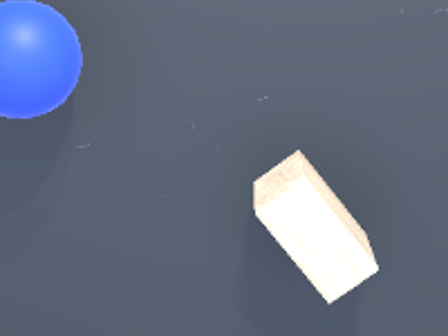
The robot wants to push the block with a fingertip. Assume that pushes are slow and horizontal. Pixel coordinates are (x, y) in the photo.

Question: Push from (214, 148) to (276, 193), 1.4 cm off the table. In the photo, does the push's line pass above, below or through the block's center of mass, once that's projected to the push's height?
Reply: Through it

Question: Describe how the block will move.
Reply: It slides along with almost no turn.
